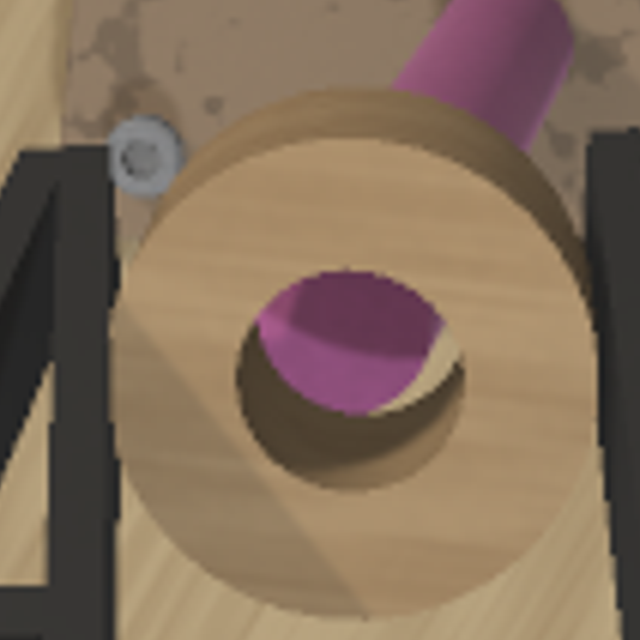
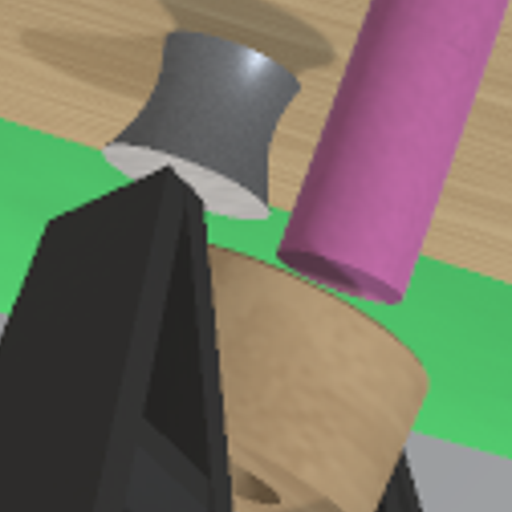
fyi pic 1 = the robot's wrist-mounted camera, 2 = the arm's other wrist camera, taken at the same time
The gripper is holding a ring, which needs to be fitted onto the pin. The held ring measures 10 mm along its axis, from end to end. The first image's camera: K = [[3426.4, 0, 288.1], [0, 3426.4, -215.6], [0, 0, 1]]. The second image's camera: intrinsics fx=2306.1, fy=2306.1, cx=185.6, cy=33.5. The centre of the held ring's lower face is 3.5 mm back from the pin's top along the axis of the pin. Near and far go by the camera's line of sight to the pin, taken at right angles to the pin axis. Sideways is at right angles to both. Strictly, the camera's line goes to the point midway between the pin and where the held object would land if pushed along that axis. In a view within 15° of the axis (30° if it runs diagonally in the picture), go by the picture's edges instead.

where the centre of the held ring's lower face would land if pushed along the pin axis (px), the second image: [303, 263]
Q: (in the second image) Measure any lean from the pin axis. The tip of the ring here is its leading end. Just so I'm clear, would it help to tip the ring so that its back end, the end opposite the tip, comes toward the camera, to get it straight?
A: No
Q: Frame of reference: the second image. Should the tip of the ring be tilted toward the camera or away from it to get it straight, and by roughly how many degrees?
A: Toward the camera, 4.6°
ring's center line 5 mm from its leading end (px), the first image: [356, 345]
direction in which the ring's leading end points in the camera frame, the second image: [0.43, -0.83, 0.35]
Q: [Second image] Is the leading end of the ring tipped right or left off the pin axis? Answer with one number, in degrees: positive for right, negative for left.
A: 4.7
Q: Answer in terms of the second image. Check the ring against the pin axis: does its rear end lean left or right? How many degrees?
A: left, 4.7 degrees
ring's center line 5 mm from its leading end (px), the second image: [247, 392]
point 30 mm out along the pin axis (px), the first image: [188, 573]
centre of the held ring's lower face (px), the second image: [283, 317]
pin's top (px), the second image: [339, 277]
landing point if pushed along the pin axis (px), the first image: [375, 287]
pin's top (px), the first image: [338, 323]
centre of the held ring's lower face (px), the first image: [362, 310]
